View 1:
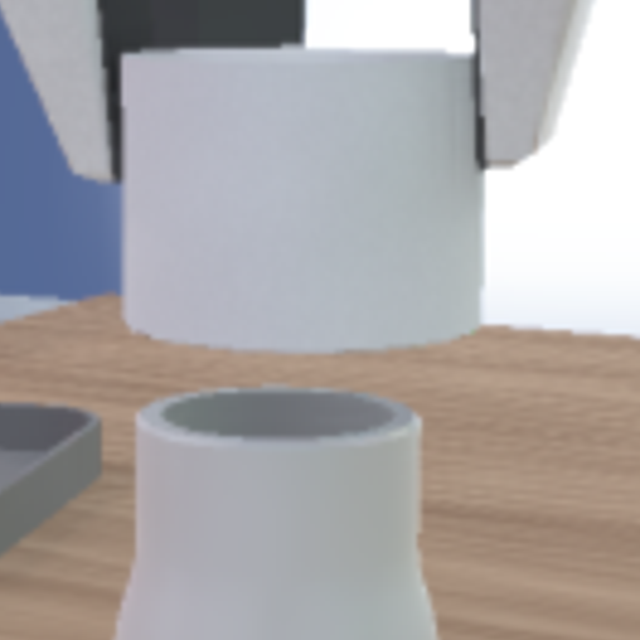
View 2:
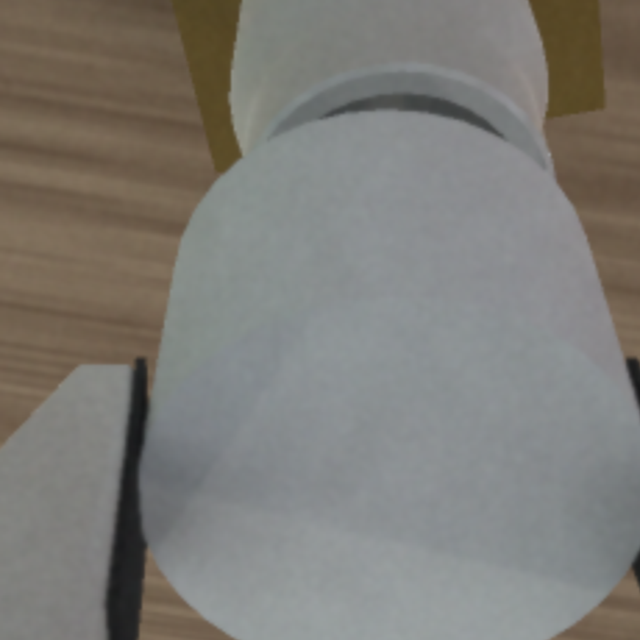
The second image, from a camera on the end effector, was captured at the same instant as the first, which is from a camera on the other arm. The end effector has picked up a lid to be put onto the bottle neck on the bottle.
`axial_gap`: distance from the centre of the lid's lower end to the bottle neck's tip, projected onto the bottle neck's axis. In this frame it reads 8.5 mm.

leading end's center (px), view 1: (302,321)
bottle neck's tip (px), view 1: (277,413)
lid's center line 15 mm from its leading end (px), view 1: (304,165)
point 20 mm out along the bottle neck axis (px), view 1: (278,205)
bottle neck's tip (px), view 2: (396,212)
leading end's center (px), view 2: (379,296)
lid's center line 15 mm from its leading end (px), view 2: (386,411)
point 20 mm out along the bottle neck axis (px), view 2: (407,349)
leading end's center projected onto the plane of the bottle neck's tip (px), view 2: (376,242)
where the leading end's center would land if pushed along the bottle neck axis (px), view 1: (301,407)
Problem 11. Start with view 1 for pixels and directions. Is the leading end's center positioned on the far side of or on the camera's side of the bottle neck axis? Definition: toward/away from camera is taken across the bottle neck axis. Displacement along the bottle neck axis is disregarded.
far side
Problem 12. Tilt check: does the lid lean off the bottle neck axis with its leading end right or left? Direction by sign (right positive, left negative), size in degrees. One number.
0.0
